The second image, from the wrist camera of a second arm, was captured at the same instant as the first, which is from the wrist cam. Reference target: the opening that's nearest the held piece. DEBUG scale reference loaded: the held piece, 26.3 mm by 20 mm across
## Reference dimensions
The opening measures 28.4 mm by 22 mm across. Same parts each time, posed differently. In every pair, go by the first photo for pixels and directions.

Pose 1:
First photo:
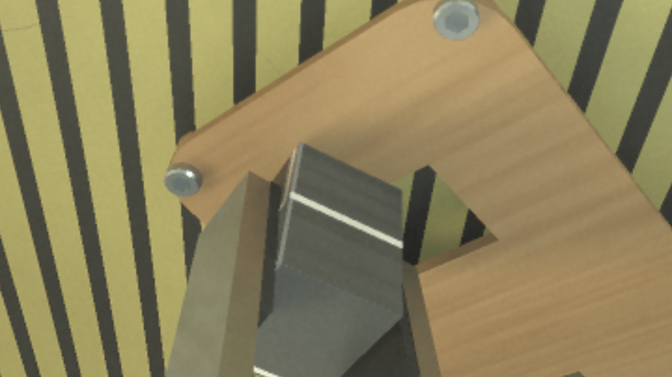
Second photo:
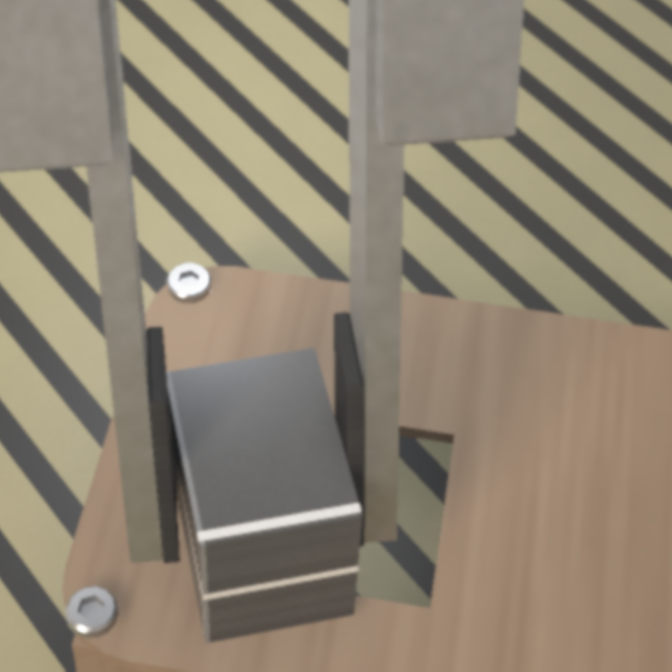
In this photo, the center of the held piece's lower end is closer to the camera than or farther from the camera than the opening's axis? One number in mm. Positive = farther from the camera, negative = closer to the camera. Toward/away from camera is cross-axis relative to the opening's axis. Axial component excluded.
-4.2
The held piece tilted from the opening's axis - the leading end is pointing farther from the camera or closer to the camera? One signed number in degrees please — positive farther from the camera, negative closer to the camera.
0

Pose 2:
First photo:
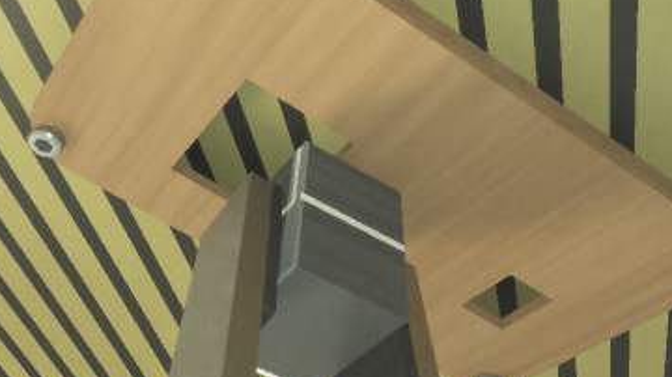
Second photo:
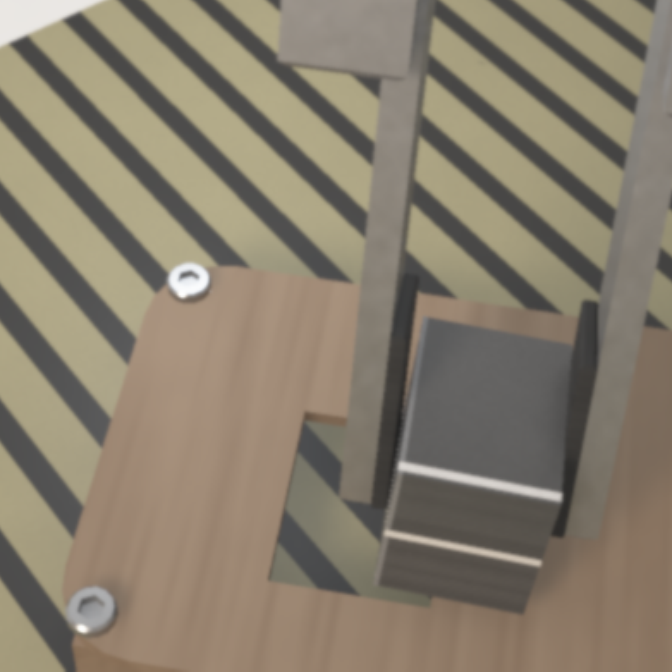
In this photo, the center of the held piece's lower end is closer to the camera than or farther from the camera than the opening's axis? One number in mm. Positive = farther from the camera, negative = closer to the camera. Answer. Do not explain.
6.5
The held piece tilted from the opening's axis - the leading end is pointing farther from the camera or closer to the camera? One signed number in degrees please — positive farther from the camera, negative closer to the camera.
2

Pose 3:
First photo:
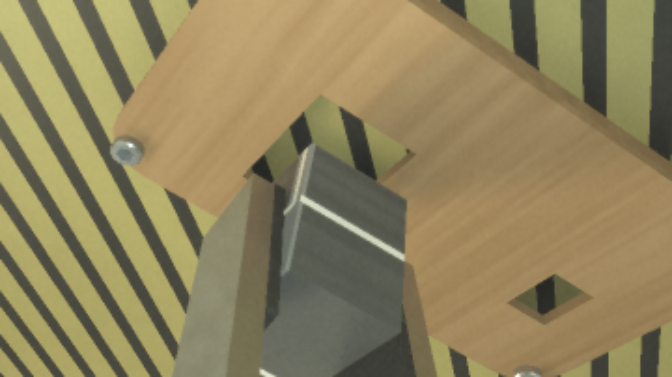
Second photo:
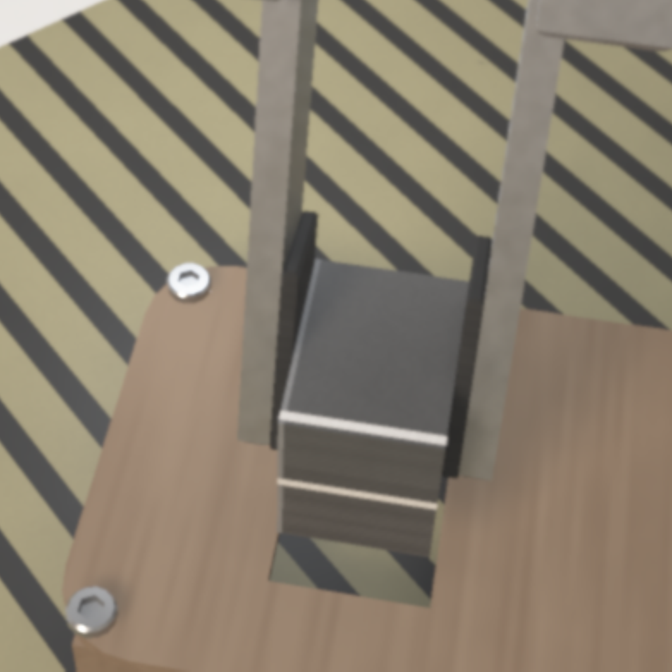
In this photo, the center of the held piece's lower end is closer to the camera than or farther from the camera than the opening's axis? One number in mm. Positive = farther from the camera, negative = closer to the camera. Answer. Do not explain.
0.0
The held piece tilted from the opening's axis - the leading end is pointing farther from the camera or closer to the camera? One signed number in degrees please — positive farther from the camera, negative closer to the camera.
0

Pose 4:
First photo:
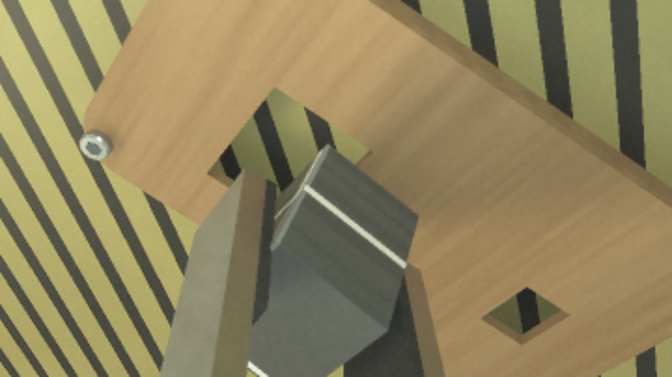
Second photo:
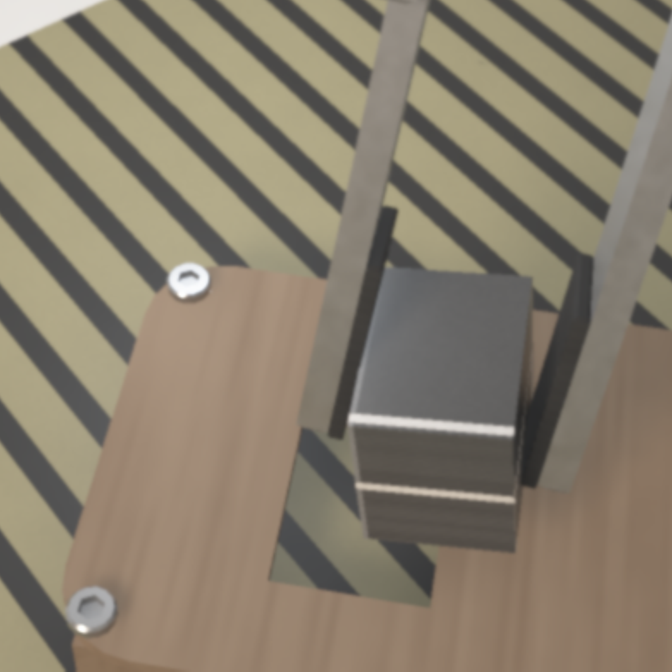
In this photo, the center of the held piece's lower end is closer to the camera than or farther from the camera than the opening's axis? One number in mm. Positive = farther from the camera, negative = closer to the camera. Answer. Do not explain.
0.8
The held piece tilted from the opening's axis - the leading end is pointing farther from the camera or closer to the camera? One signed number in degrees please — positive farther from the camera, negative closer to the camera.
3

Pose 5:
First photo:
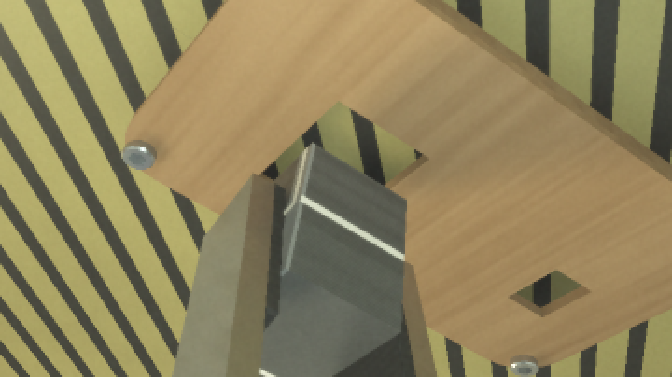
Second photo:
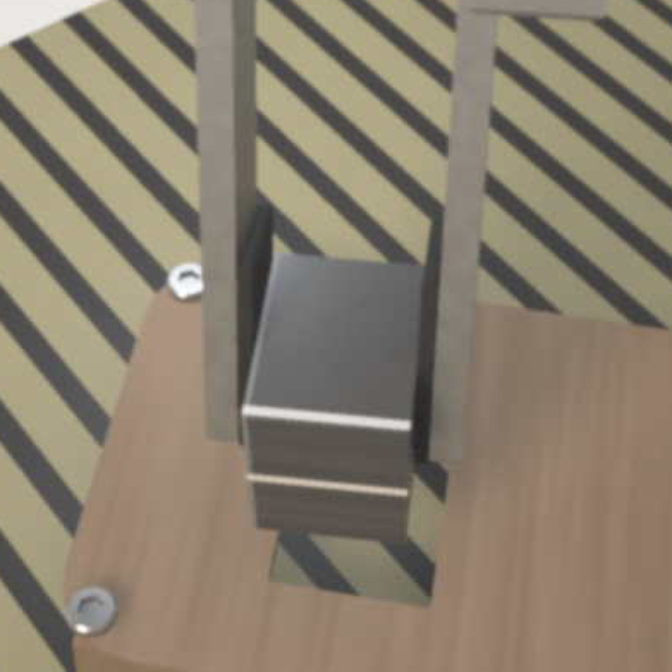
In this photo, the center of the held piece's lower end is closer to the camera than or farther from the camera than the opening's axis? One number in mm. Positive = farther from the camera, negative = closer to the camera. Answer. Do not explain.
-2.0
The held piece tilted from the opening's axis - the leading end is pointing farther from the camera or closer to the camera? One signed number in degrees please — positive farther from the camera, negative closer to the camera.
1
